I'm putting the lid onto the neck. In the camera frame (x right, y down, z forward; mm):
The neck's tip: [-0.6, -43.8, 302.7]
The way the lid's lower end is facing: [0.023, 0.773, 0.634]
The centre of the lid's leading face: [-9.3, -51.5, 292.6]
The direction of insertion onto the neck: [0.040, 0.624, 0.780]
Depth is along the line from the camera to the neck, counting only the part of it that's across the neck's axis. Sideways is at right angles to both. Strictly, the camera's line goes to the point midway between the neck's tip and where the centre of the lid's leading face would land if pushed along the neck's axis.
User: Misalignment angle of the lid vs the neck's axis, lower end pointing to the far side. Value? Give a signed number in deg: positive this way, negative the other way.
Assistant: -12
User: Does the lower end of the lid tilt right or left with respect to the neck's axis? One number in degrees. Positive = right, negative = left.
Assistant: -2
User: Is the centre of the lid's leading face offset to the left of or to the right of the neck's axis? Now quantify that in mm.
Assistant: 8.2 mm left
